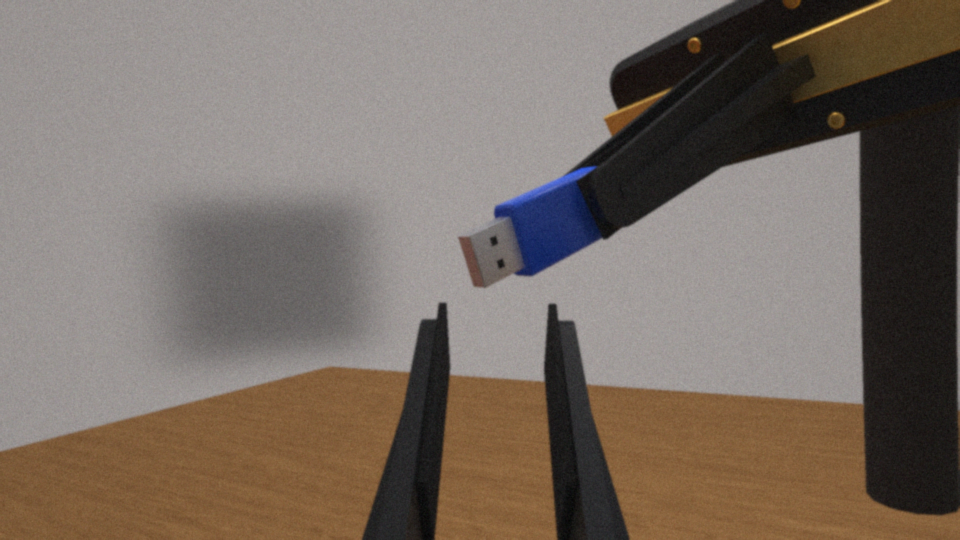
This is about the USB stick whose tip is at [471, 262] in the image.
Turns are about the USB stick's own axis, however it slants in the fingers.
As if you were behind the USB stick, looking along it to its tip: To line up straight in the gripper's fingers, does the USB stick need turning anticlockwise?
no

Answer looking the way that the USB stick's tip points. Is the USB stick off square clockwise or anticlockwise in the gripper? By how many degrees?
8° anticlockwise

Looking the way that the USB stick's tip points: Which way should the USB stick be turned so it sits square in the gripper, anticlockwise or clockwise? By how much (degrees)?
8° clockwise
